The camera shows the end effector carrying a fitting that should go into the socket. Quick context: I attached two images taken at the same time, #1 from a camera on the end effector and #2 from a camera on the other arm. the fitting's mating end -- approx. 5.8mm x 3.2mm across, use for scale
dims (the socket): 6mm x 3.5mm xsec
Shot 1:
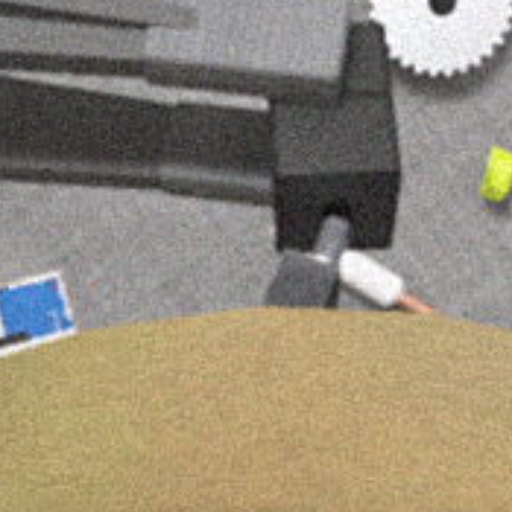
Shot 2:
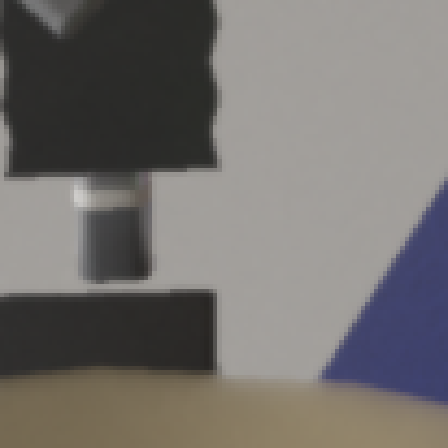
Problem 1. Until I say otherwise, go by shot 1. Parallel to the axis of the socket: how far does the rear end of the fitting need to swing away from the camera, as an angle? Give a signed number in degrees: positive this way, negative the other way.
3
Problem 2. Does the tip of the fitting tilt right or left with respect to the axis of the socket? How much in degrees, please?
right, 23 degrees
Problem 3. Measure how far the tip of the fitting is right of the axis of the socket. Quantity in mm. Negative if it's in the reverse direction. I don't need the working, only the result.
0.1
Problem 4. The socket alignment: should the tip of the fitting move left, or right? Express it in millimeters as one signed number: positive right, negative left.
-0.1
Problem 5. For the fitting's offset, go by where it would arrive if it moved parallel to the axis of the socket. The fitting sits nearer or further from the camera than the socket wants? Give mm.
Further, 1.6 mm.
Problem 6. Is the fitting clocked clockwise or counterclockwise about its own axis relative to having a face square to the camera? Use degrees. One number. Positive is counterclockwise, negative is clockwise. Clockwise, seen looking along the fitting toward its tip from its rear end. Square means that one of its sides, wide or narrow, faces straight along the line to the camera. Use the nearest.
11
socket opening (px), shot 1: [335, 214]
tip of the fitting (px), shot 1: [337, 230]
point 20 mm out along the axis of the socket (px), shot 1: [348, 359]
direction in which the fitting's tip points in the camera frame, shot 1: [0.37, -0.82, 0.43]
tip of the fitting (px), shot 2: [115, 274]
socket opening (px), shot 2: [96, 292]
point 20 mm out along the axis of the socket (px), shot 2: [89, 28]
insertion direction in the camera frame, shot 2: [0.03, 0.99, 0.11]
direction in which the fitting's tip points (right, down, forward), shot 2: [0.05, 0.87, 0.50]
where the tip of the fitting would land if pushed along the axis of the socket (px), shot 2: [116, 292]
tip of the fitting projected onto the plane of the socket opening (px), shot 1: [337, 221]
